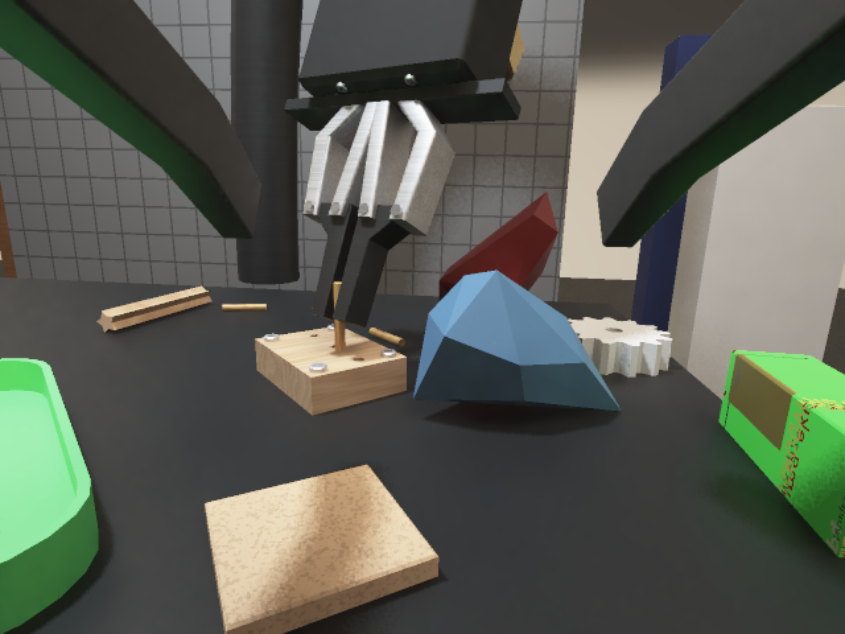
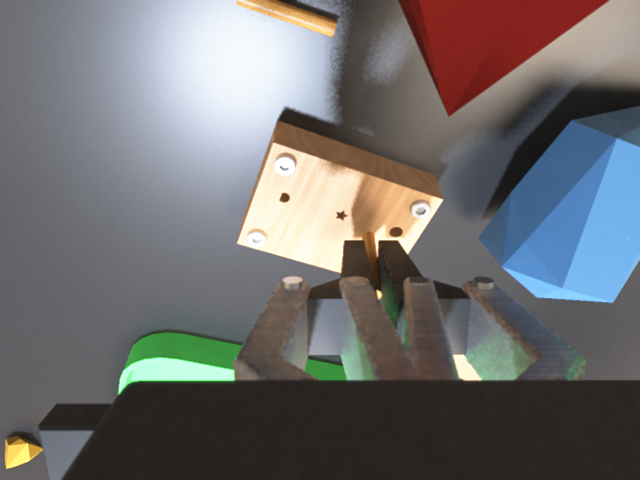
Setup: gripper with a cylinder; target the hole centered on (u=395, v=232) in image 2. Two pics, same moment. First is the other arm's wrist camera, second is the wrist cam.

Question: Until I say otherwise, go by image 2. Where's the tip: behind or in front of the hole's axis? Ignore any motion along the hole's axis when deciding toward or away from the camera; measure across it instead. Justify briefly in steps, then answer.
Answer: Image 2: tip at (368, 236), hole at (395, 232)
Image 1: tip at (340, 349), hole at (358, 359)
Let g be the gap along the axis, d the offset away from image 2's camera, and s the offset to the right in image 2
s ≈ -9.4 mm
In image 2 it looks -0.2 mm out along the axis: 0.64 g + 0.77 d + 0.03 s = -0.2
In image 1 it looks 4.2 mm out along the axis: 0.95 g - 0.28 d - 0.16 s = 4.2
Solving: g = 2.3 mm, d = -1.8 mm
Answer: in front
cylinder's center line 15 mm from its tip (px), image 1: (339, 313)
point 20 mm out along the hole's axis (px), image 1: (358, 310)
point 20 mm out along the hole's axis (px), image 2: (402, 272)
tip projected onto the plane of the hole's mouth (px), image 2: (368, 232)
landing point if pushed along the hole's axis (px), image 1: (340, 354)

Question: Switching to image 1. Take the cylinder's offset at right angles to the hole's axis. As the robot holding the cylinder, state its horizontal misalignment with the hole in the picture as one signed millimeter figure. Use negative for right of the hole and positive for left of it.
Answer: +7.3 mm

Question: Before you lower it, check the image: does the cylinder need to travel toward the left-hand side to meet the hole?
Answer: No
